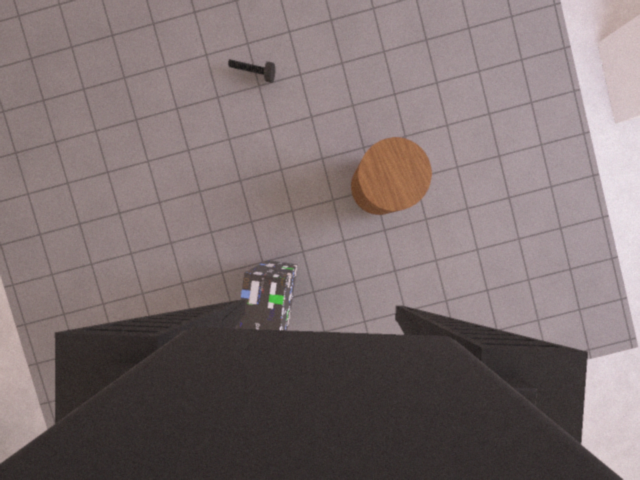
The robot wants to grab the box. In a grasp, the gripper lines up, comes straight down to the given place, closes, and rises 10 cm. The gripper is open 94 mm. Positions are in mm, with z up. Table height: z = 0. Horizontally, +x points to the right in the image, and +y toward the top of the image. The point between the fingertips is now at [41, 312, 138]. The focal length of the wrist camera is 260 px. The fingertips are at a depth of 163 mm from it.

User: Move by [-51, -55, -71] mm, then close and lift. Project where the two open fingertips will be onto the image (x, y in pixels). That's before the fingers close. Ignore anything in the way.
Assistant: [212, 344] and [316, 348]

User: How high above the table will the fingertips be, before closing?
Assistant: 68 mm

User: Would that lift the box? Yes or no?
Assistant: Yes

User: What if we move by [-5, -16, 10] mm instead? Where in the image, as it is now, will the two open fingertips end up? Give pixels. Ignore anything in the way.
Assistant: [231, 339] and [390, 345]

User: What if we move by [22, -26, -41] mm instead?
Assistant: [288, 324] and [407, 328]

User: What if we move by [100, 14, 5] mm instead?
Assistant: [407, 287] and [564, 292]

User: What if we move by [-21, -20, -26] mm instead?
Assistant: [227, 323] and [355, 327]
